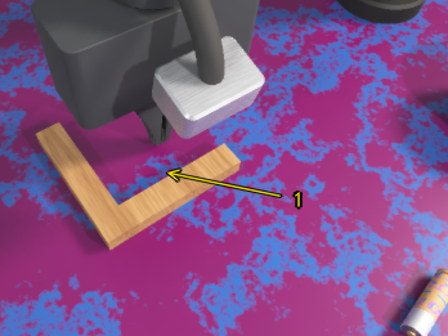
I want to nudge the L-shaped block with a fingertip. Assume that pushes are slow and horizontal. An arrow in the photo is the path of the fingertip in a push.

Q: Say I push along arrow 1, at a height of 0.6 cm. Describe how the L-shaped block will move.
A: It slides, and turns counterclockwise by about 20° (seen from above).
